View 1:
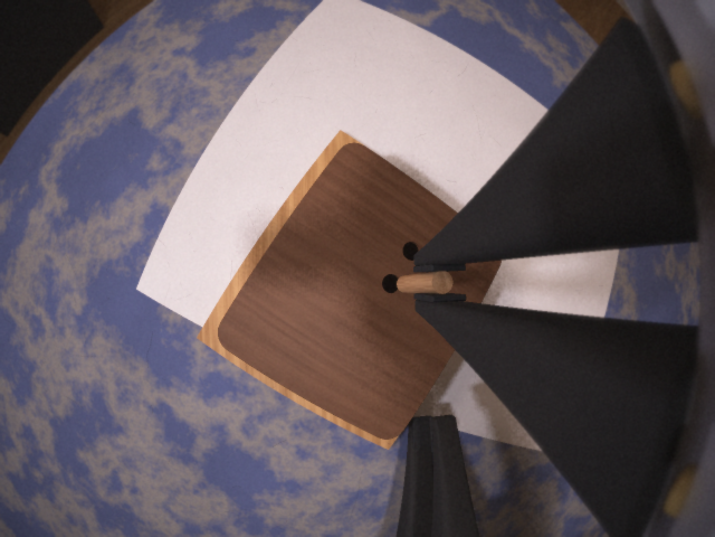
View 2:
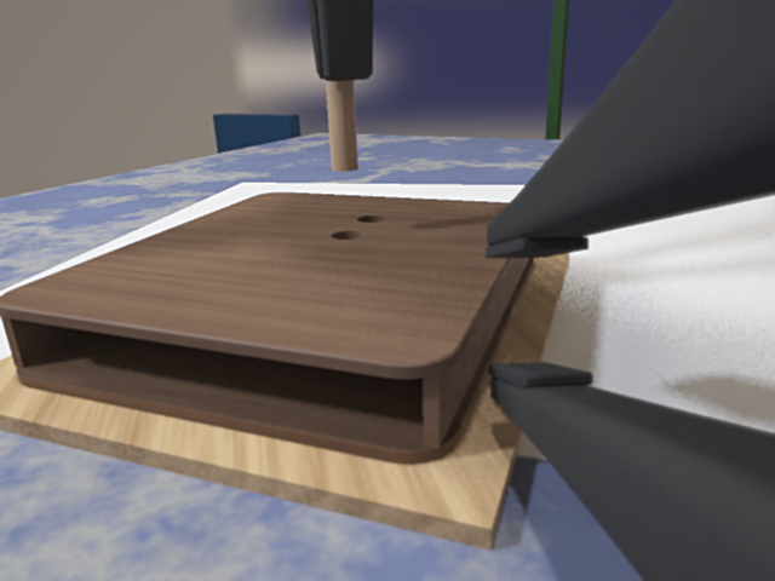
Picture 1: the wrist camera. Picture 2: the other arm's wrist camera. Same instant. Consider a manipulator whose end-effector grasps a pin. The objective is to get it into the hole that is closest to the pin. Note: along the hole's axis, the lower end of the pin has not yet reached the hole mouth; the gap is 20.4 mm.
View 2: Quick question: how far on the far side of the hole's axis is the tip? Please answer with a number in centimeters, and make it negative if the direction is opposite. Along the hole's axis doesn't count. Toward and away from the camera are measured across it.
-0.05
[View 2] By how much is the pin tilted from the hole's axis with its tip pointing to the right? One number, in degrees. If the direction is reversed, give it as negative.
0
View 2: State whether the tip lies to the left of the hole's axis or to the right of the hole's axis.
right
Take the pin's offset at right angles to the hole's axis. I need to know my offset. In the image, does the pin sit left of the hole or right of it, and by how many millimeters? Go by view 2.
Right of it, 0.6 mm
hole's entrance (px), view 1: (391, 283)
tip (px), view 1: (404, 284)
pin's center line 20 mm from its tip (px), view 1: (420, 283)
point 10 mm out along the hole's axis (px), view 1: (397, 283)
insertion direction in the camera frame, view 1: [-0.18, 0.05, 0.98]
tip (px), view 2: (345, 169)
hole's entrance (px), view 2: (346, 235)
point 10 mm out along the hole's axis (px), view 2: (345, 203)
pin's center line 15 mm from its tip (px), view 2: (342, 117)
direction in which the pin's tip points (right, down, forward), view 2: [0.03, 0.93, 0.36]
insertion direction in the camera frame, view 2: [0.03, 0.93, 0.36]
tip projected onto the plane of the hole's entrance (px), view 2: (348, 235)
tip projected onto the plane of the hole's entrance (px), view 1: (392, 284)
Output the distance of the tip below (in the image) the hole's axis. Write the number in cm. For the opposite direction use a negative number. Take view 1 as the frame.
0.06
